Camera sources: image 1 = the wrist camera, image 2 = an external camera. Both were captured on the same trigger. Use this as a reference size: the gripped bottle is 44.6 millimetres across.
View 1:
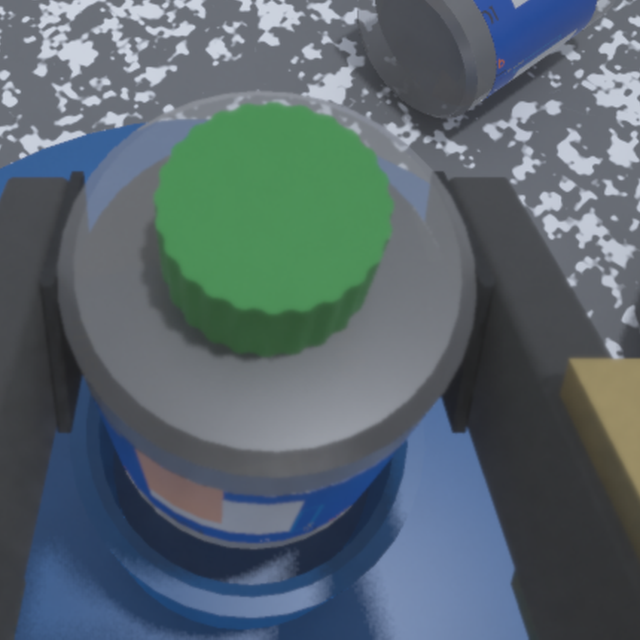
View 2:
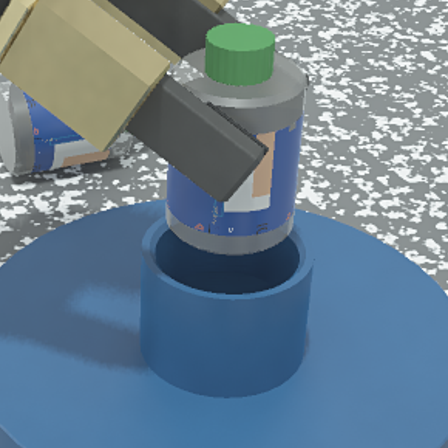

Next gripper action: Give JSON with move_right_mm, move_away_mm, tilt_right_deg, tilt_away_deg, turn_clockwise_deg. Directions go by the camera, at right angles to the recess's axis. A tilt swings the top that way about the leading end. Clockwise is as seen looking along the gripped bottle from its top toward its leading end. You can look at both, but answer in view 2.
{"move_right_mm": 0.0, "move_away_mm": 0.0, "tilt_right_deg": 0, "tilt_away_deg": 0, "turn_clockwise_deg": 0}
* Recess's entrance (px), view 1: (246, 421)
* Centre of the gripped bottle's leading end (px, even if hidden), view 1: (248, 404)
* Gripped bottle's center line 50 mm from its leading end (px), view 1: (263, 286)
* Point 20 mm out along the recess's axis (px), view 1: (251, 388)
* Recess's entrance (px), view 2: (227, 248)
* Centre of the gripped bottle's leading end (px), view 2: (229, 222)
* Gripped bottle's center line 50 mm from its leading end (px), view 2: (237, 94)
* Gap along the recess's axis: 11 mm
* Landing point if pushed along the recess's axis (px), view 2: (227, 248)
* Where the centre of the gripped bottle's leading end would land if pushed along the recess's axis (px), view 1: (246, 421)
